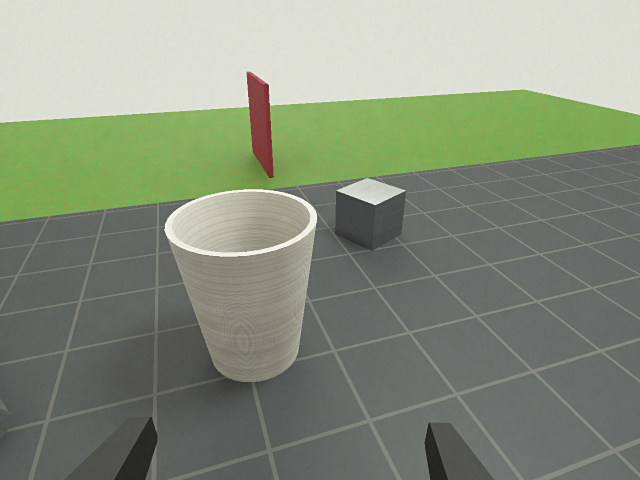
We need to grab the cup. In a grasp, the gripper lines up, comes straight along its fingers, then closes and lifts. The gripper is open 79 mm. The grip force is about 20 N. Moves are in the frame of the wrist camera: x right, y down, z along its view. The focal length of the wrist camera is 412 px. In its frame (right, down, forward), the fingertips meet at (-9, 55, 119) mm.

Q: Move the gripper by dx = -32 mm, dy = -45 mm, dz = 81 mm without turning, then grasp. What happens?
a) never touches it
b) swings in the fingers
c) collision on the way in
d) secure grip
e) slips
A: e

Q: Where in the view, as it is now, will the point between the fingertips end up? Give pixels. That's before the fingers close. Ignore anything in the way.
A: (235, 261)
